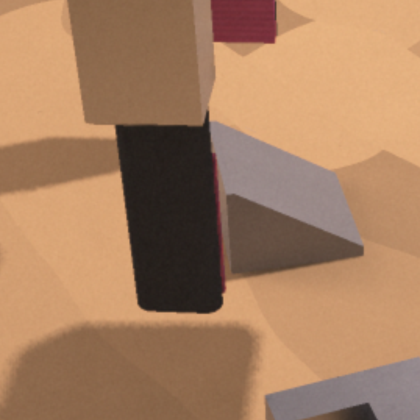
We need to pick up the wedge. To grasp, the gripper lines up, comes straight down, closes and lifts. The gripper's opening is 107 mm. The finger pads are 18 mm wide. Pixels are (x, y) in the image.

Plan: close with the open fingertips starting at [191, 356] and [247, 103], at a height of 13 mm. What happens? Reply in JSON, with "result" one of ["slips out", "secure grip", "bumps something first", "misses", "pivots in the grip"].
{"result": "secure grip"}
